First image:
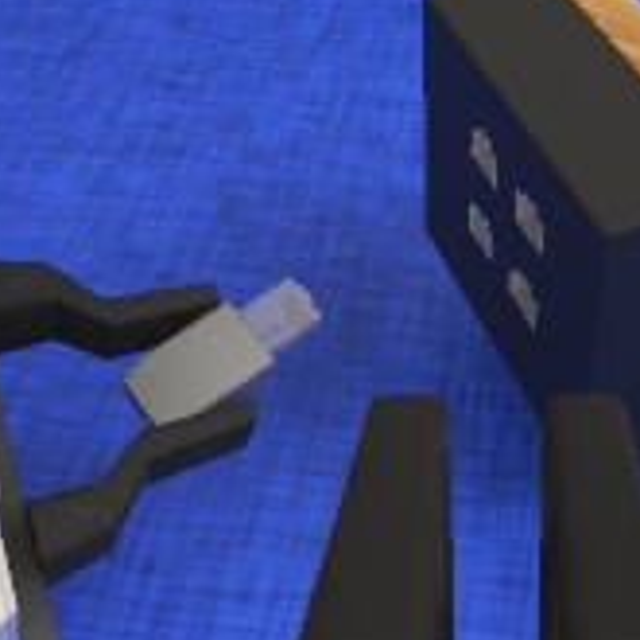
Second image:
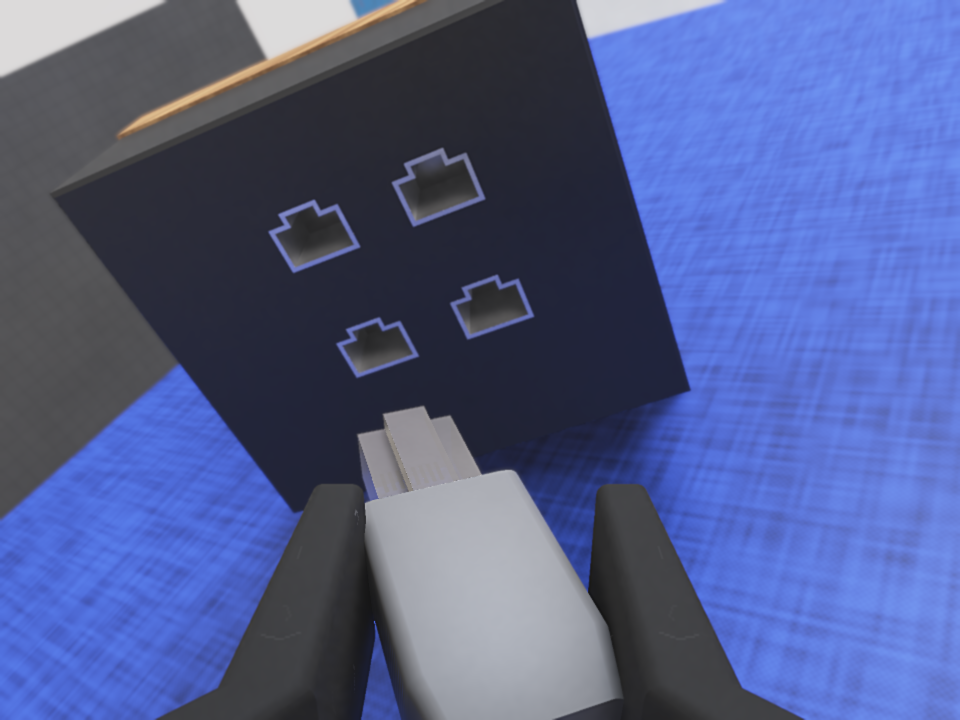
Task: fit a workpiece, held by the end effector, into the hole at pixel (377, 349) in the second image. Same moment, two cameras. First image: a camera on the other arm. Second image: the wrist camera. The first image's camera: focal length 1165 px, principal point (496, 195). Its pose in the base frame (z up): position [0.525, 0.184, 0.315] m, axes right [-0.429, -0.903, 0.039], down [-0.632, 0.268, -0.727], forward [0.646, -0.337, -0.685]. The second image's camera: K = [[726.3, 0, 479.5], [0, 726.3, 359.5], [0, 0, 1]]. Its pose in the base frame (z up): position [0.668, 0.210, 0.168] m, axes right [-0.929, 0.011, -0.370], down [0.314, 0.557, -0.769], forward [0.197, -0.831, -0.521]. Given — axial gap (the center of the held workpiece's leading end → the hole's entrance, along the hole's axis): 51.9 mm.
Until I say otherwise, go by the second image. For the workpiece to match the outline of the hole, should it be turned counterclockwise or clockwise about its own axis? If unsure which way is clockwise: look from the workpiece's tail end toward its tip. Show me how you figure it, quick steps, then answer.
Across its tip, its midline runs from (359, 455) to (450, 435)
Matched to the hole, that would run from (364, 468) to (446, 422)
So it's rolled about 22° clockwise
Final answer: Counterclockwise
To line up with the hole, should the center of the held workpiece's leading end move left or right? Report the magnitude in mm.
6.5 mm left
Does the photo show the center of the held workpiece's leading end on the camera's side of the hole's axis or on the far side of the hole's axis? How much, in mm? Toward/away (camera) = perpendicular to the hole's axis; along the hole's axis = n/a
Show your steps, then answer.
The second image: tip at (405, 445), hole at (377, 349)
The first image: tip at (305, 301), hole at (481, 232)
Let g be the gap along the axis, d the offset away from the second image's camera, and s the offset to the right in the second image
s ≈ 6.5 mm
In the second image it looks 11.0 mm out along the axis: 0.56 g + 0.83 d - 0.03 s = 11.0
In the first image it looks 42.3 mm out along the axis: 0.95 g + 0.31 d - 0.05 s = 42.3
Solving: g = 51.9 mm, d = -21.5 mm
Final answer: 21.5 mm to the camera's side
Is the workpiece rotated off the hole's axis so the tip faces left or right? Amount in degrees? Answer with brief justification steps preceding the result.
Tip at (405, 445)
30 mm back along its center line: (486, 637)
If it were straight, that would be at (381, 663)
The difference has a component of 98.9 px right
At about 10.99 px/mm, that's 98.9 / 10.99 = 9.0 mm
Its tail end leans asin(9.0 / 30) = 17° that way, so its tip points left
Final answer: 17° left
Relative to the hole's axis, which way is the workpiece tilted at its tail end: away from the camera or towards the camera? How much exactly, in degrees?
6° towards
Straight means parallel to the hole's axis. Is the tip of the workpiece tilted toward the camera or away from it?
away
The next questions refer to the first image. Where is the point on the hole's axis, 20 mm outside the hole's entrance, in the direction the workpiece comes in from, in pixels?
(409, 254)
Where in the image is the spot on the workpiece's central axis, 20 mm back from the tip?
(231, 352)
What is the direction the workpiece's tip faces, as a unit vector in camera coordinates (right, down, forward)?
[0.73, -0.50, 0.47]
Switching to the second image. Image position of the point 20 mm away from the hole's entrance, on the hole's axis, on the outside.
(365, 411)
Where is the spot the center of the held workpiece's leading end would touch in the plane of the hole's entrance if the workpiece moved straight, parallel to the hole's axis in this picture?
(426, 260)
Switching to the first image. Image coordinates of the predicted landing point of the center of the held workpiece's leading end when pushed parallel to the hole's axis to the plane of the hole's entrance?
(512, 236)
